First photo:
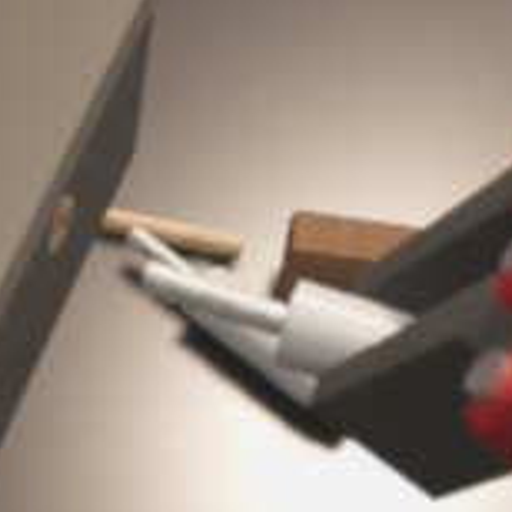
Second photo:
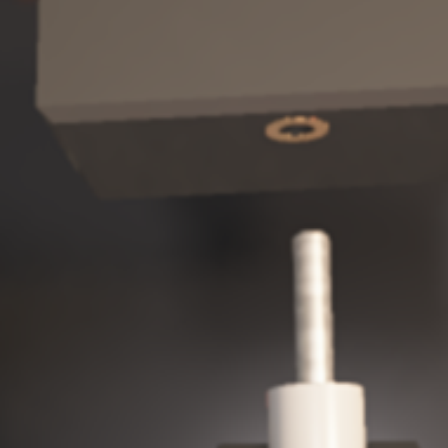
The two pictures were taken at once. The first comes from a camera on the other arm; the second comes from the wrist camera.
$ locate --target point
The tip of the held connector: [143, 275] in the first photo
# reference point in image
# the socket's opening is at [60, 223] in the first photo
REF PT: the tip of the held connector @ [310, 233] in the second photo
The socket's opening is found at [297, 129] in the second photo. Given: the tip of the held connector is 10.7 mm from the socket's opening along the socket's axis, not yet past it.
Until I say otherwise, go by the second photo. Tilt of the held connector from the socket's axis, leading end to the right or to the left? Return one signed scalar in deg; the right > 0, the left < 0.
1
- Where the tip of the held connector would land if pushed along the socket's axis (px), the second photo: [306, 147]
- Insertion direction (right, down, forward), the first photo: [-0.93, -0.30, 0.22]
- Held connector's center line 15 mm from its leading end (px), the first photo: [262, 314]
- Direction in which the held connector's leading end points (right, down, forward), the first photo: [-0.92, -0.32, 0.24]
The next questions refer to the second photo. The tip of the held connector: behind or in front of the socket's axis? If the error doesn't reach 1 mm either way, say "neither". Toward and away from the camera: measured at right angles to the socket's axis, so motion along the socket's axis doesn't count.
Behind
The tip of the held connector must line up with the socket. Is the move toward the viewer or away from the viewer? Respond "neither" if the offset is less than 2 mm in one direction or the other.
Toward
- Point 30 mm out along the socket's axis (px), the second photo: [310, 395]
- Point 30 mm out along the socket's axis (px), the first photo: [305, 298]
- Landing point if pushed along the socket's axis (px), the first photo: [60, 249]
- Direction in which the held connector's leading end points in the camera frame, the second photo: [-0.03, -0.94, 0.33]
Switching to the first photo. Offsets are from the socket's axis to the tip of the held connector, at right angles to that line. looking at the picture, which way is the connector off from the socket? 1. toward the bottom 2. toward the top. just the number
1
